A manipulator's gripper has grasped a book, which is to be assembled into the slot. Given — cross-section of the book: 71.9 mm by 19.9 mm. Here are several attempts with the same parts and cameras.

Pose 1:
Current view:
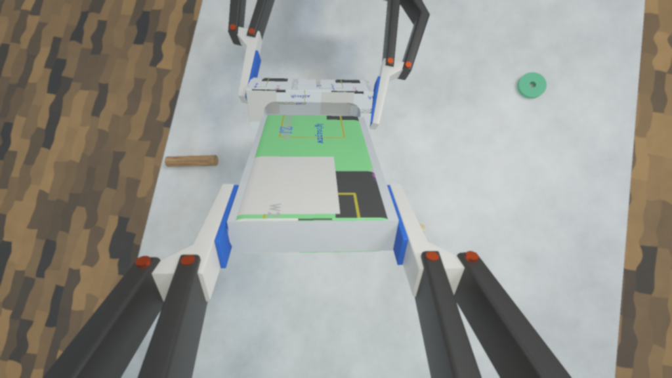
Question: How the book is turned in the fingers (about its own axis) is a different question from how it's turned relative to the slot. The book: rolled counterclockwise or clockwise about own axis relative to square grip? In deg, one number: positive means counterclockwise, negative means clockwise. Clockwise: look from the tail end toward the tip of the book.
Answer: 0
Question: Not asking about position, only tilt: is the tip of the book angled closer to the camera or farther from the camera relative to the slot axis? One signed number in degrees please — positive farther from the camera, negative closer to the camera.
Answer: 0
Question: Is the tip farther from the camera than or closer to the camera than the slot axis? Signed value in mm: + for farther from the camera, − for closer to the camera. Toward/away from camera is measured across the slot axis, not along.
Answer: 0.0
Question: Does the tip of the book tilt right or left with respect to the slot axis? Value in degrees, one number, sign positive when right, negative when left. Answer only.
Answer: 0
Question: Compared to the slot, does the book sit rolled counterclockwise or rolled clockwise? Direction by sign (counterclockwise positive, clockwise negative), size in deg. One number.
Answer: 0
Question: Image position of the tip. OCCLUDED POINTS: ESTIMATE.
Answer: (313, 128)
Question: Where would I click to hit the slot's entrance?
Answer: (312, 116)

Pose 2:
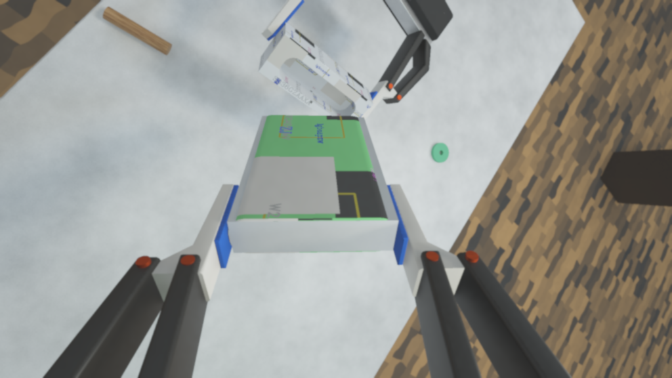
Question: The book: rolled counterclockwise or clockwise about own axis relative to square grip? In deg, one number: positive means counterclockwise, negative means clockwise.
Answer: 0
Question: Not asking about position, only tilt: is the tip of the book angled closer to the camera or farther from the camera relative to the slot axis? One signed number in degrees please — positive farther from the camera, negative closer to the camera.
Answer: 10
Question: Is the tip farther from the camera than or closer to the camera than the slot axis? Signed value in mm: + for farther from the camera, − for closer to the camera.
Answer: -1.3
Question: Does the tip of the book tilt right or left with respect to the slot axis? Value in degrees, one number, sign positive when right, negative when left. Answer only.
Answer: 2
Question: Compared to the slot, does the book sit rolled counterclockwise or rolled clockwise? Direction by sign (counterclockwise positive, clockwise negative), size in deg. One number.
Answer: 38
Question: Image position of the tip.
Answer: (313, 128)
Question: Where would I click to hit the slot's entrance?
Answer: (319, 91)

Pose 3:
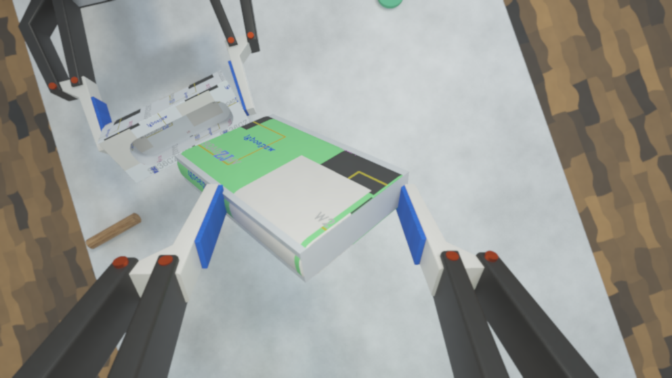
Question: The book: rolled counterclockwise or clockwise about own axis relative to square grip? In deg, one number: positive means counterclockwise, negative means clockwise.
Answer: 8
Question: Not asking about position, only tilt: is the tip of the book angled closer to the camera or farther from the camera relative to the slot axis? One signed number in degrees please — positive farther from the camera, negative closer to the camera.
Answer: 1
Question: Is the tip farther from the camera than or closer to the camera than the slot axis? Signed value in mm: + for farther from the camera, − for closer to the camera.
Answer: -1.9
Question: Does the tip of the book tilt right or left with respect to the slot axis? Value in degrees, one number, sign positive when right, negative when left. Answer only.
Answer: -22
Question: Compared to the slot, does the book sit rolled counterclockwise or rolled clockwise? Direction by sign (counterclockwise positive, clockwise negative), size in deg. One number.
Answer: -14
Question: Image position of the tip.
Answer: (231, 145)
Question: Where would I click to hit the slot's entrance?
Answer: (183, 133)

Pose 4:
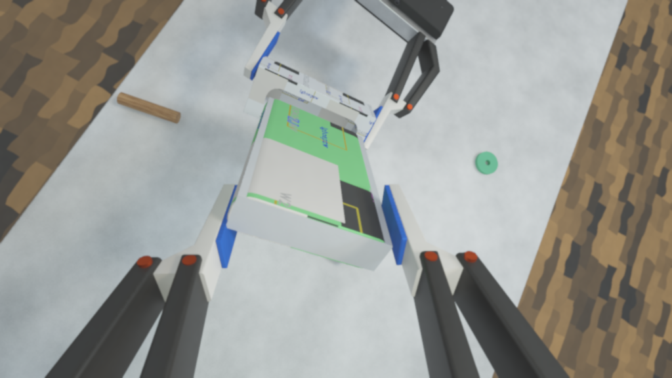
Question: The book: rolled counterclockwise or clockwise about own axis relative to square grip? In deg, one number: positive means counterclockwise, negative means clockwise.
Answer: -24
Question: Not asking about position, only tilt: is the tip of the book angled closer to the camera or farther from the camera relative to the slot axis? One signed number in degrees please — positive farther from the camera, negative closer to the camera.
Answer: 0
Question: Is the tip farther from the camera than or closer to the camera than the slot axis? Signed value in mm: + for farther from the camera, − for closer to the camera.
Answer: -0.1
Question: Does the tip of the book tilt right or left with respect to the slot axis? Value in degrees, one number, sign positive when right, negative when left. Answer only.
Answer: 0
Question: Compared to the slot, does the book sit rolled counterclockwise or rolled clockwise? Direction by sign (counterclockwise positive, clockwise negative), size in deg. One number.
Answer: 0
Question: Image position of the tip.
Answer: (312, 128)
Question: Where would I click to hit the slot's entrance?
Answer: (312, 118)

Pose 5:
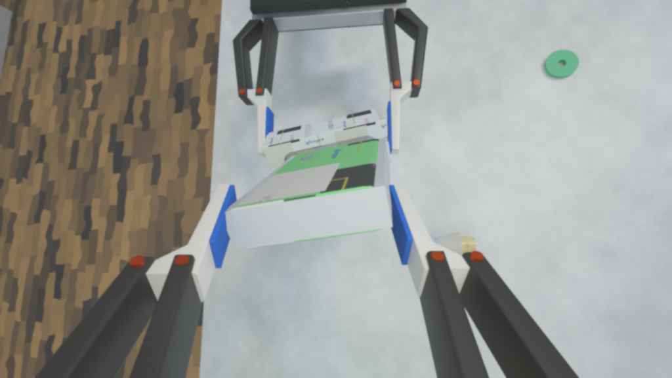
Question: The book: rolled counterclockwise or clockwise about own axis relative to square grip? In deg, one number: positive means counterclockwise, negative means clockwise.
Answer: 14
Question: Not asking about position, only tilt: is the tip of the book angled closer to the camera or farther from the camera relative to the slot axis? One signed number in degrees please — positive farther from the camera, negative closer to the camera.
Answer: 13
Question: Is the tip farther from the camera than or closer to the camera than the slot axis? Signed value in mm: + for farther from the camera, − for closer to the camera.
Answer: -2.0
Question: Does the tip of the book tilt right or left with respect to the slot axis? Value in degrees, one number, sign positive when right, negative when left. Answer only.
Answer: 10
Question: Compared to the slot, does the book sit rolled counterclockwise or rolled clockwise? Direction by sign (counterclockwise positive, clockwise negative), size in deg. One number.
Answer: 1
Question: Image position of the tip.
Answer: (339, 159)
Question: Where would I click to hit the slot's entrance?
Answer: (331, 156)
